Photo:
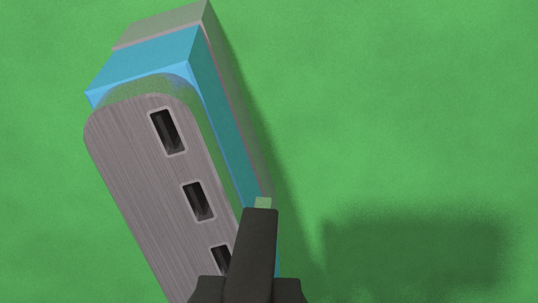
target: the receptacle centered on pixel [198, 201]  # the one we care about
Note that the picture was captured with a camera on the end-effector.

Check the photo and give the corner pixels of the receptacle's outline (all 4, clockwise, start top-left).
[181, 186], [199, 181], [214, 217], [197, 221]

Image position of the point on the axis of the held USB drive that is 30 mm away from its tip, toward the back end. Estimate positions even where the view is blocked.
[253, 276]

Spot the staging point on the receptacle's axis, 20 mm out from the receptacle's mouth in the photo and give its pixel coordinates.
[191, 247]

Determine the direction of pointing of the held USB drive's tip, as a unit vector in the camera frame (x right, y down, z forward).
[0.06, -0.33, 0.94]

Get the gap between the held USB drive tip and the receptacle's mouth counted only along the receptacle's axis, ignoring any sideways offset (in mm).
2 mm

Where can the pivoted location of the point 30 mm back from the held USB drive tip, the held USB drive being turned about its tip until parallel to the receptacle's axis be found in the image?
[266, 293]

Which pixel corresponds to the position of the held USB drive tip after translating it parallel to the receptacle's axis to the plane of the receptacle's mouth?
[262, 212]

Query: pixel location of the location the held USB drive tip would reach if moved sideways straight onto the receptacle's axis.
[197, 206]

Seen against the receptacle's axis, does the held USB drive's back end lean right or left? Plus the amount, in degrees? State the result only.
Left, 6.2°

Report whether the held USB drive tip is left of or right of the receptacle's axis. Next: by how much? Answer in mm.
Right, 18 mm

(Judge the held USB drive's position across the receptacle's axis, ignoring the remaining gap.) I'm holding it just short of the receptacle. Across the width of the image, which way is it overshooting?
To the right.

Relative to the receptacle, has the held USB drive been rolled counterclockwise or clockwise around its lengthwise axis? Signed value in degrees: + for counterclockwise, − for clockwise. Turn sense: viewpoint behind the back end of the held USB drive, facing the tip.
-19.6

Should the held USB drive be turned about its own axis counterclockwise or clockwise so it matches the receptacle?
Counterclockwise

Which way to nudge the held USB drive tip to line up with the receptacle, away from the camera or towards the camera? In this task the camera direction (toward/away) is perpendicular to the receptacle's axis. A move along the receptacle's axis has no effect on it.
Towards

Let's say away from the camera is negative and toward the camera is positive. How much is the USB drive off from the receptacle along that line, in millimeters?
-3 mm

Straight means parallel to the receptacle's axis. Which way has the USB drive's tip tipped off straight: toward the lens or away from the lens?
Away from the lens, by 8.5°.

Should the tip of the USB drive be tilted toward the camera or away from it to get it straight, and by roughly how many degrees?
Toward the camera, 8.5°

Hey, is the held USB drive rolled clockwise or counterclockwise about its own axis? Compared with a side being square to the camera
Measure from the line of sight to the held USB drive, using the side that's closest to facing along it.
Counterclockwise
